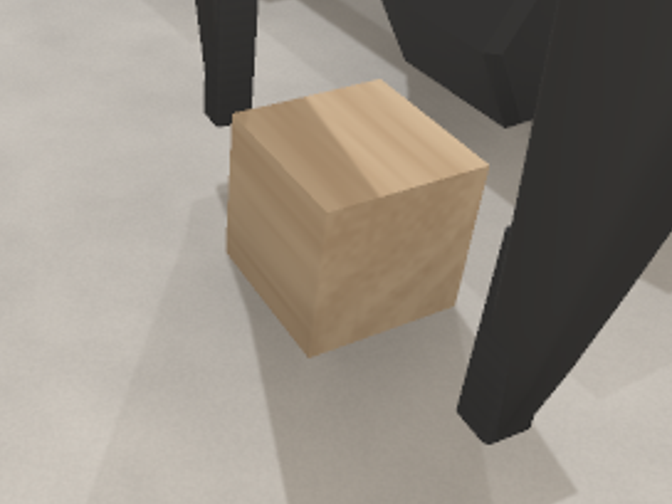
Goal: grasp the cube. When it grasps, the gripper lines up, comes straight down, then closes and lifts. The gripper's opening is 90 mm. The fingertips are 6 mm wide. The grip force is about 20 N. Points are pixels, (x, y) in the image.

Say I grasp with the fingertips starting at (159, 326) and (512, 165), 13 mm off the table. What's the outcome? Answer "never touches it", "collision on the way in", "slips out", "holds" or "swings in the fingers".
holds
